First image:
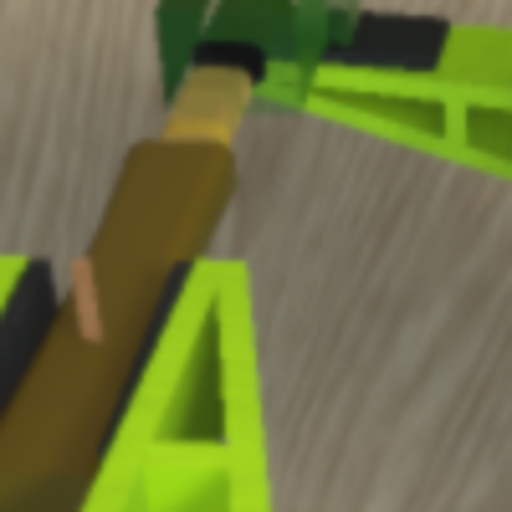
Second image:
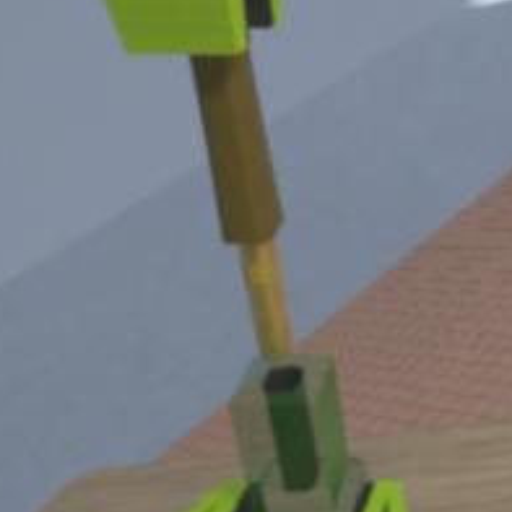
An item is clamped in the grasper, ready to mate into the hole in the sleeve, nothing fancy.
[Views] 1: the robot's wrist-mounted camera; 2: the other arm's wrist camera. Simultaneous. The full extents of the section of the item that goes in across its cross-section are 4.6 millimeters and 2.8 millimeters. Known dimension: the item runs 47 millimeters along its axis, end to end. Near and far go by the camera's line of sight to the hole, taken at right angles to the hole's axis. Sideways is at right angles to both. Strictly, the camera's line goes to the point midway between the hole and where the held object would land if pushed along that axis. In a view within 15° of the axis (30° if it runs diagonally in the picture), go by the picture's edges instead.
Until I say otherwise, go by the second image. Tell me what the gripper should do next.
It's lined up and straight, so slide it straight in.
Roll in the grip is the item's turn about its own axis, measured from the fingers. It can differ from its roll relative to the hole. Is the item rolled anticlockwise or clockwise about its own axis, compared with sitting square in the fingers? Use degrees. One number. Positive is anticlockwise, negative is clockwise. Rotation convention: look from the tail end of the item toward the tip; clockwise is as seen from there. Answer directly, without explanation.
0
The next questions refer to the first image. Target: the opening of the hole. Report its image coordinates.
(229, 63)
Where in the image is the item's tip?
(220, 83)
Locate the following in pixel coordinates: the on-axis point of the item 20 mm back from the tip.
(157, 227)
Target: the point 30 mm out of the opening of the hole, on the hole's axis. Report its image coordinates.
(131, 287)
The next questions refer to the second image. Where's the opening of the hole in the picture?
(282, 379)
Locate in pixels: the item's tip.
(277, 350)
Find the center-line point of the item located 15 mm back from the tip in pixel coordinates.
(249, 204)
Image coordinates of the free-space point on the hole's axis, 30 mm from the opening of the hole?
(223, 68)
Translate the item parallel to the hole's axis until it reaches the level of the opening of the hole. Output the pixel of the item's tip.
(282, 379)
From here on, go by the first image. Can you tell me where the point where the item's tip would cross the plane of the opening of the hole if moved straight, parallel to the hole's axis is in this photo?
(229, 63)
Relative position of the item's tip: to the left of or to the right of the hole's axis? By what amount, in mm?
0.0 mm
